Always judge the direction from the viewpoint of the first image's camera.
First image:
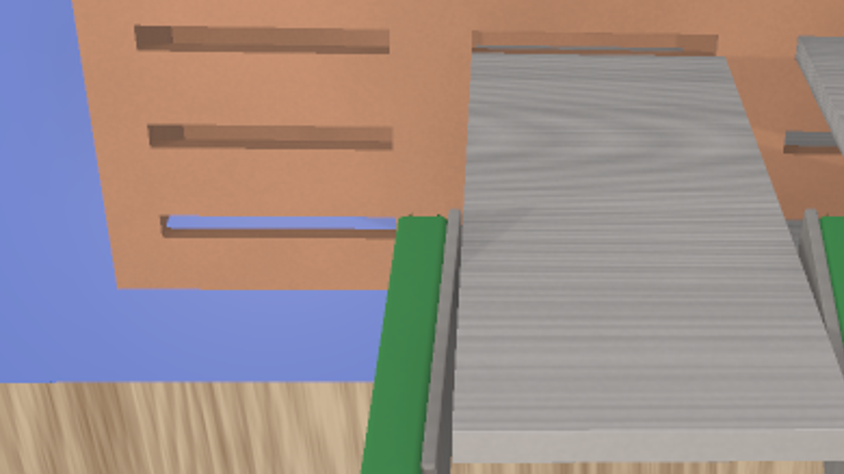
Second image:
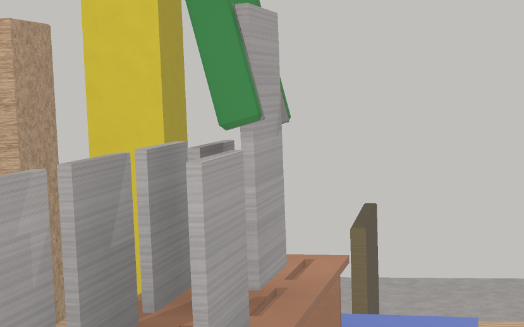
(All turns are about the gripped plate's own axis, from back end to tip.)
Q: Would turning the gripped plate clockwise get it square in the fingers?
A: no
